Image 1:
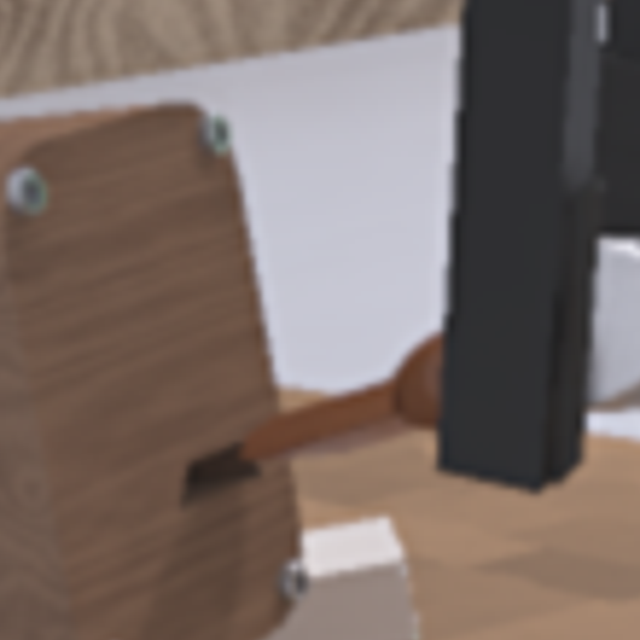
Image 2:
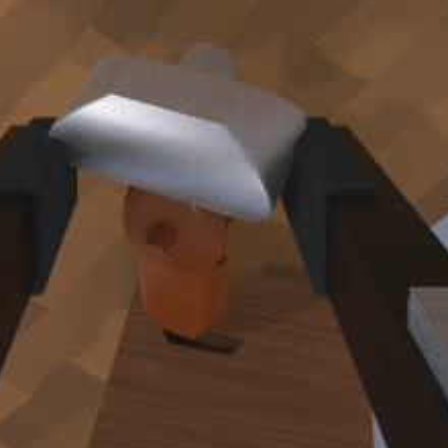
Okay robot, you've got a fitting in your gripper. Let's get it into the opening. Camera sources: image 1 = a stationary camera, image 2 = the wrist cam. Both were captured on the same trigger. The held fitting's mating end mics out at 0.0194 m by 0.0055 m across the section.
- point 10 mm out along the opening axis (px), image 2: x=206, y=304
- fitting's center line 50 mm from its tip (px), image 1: x=592, y=342
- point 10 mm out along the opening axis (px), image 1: x=284, y=469
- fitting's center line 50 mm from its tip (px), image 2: x=178, y=164

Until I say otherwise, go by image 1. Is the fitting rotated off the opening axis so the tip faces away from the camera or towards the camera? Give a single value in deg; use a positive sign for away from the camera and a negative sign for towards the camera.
-1
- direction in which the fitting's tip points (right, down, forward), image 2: [0.00, 0.80, 0.60]

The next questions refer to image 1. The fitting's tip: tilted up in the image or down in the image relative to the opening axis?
down
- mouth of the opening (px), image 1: x=218, y=473

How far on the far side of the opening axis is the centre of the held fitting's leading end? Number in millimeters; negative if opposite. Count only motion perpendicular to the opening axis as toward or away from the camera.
4.6

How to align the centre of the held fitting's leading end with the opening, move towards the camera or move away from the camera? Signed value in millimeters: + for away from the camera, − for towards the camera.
-4.6

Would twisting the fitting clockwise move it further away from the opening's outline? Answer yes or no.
Yes

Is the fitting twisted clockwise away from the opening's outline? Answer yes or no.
Yes
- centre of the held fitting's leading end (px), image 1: x=264, y=447
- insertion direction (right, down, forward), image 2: [-0.09, 0.90, 0.44]
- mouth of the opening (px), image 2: x=201, y=338
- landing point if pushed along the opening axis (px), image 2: x=176, y=341
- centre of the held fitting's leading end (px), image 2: x=178, y=327
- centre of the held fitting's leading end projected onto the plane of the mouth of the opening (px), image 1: x=236, y=449

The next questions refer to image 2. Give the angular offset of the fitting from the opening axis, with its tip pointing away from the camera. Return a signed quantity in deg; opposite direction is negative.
11

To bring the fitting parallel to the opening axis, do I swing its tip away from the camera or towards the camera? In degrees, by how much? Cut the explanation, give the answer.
towards, 11 degrees

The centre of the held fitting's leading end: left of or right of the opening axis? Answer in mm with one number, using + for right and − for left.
-5.2

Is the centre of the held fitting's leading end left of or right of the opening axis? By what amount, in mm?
left, 5.2 mm
